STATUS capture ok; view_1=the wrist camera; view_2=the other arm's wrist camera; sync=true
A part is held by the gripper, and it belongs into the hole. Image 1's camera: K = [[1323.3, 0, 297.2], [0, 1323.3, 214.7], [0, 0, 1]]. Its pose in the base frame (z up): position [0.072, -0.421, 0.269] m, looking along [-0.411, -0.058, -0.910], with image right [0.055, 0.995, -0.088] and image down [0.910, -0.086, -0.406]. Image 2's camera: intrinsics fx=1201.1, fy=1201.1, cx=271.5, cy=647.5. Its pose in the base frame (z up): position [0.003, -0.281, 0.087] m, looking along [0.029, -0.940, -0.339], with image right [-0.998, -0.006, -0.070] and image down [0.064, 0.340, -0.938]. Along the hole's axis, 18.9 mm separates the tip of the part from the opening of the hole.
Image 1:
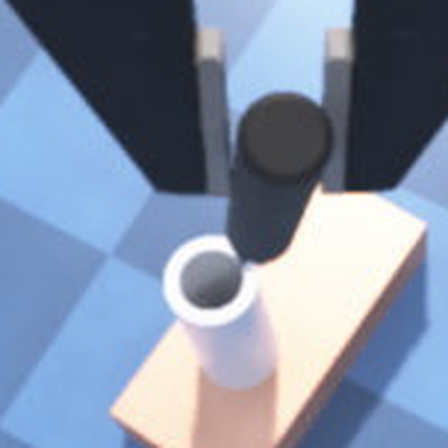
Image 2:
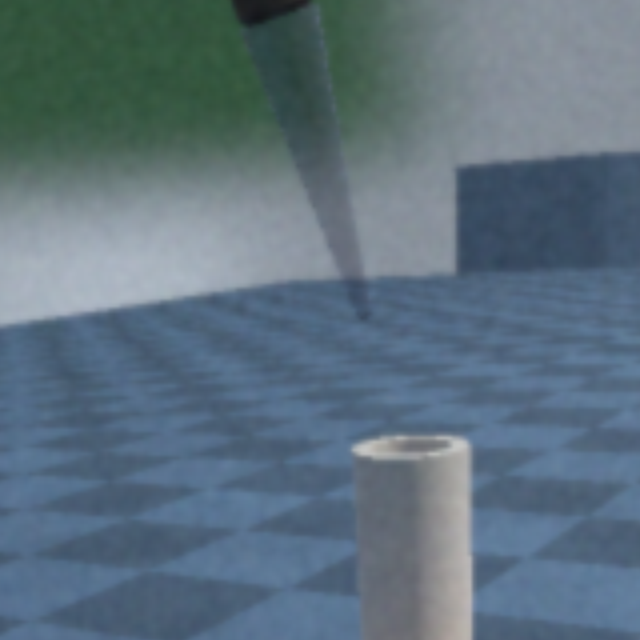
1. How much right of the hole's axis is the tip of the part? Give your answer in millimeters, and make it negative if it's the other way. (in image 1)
7

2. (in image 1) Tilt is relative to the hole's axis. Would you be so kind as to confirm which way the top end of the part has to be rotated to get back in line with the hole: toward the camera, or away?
Away

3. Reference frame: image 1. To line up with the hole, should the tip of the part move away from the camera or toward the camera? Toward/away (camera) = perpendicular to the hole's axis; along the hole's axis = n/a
away

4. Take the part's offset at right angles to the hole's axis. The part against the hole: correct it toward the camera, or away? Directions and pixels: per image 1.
away
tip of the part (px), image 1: (250, 268)
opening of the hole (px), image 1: (210, 279)
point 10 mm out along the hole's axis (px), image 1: (202, 258)
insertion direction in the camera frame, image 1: [0.09, 0.41, 0.91]
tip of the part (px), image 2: (364, 316)
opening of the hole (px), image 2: (410, 446)
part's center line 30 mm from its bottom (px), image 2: (294, 71)
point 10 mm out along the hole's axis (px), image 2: (408, 374)
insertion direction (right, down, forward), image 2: [0.07, 0.94, 0.34]
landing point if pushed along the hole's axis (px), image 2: (371, 461)
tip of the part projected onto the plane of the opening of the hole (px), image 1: (263, 308)

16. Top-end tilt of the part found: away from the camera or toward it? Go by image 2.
The top end is tilted 10° toward the camera.

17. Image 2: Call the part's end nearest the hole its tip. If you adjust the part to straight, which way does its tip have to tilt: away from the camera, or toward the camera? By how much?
Toward the camera, 10 degrees

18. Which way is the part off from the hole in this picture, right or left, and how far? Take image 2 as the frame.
Left, 5 mm

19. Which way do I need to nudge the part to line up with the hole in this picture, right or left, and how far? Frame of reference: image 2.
Right, 5 mm
